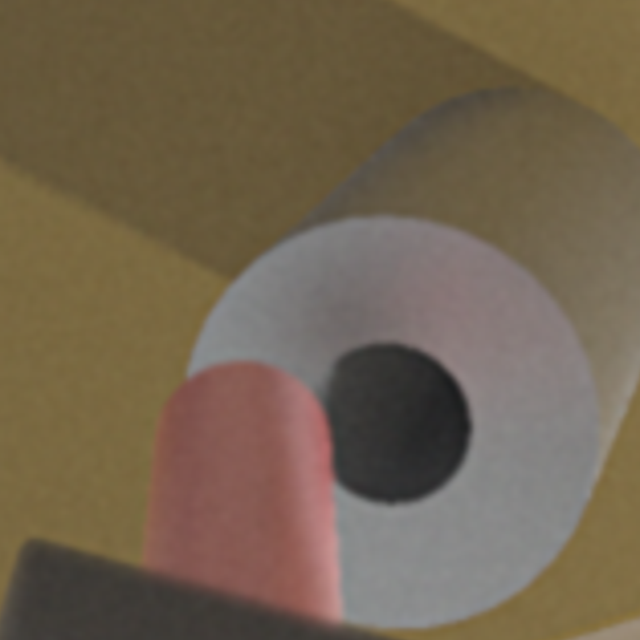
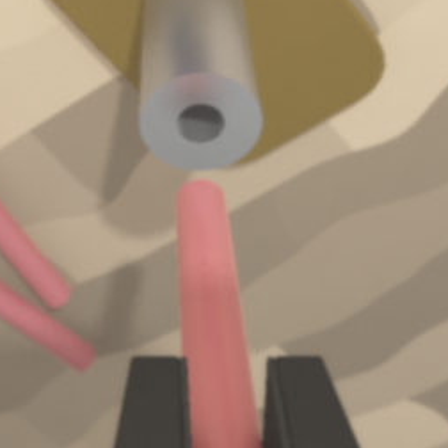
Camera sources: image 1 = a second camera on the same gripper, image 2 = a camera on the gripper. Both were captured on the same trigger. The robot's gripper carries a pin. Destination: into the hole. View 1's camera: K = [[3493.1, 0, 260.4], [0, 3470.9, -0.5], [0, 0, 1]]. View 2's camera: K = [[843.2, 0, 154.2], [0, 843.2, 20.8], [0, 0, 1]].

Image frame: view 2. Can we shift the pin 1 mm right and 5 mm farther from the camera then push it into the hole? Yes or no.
No. That move goes the wrong way. Tilt the pin's tail end 12° farther from the camera, pivoting on its tip. Shift the pin 1 mm right and 5 mm closer to the camera. Then push it straight in.
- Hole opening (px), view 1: (389, 424)
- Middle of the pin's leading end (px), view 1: (241, 444)
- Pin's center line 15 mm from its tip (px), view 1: (239, 563)
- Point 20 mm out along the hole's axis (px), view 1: (309, 537)
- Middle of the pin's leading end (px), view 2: (200, 201)
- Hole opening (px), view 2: (200, 123)
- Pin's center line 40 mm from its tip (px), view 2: (220, 414)
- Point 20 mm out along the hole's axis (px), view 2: (206, 215)
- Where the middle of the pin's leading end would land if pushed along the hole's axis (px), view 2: (197, 146)
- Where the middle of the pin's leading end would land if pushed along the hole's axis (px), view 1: (296, 381)
